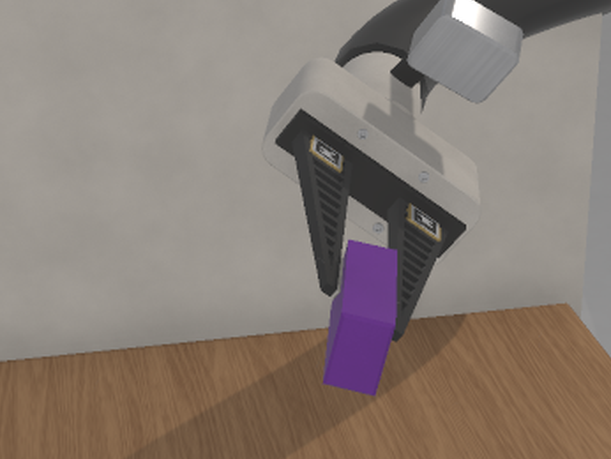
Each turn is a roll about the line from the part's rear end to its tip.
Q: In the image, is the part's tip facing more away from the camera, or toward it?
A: toward
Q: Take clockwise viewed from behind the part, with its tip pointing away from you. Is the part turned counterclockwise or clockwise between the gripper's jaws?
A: clockwise
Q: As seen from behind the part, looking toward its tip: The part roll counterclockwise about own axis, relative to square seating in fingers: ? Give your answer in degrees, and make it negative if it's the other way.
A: -24
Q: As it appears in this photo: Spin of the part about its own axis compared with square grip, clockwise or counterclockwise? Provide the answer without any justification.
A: counterclockwise
